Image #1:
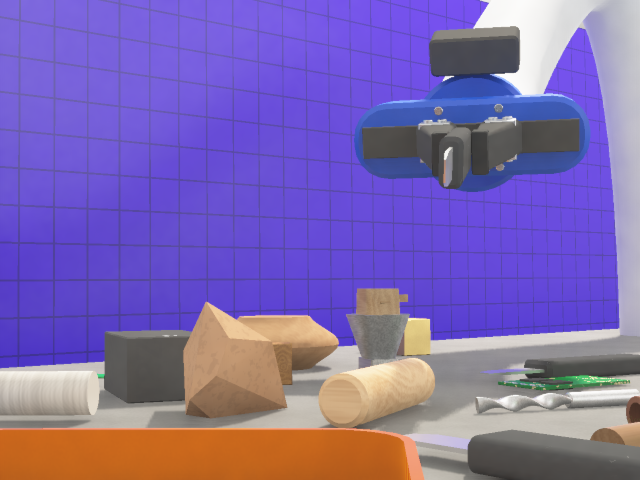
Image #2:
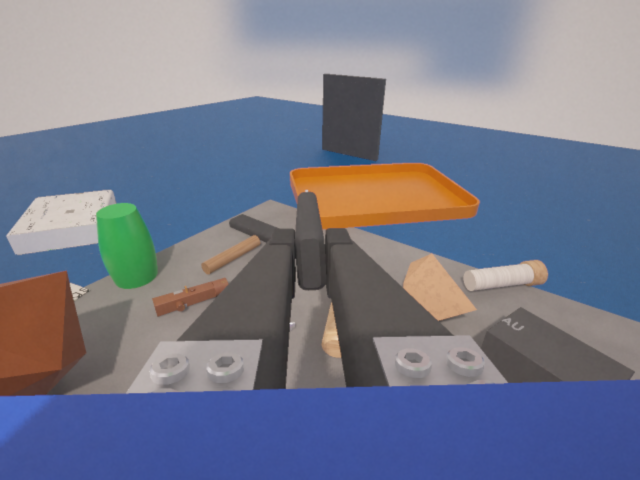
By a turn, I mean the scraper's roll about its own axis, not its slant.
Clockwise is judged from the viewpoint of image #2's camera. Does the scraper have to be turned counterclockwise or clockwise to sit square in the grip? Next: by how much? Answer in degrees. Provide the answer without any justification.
clockwise, 3°
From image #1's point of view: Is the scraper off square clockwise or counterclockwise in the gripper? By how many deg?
clockwise, 3°
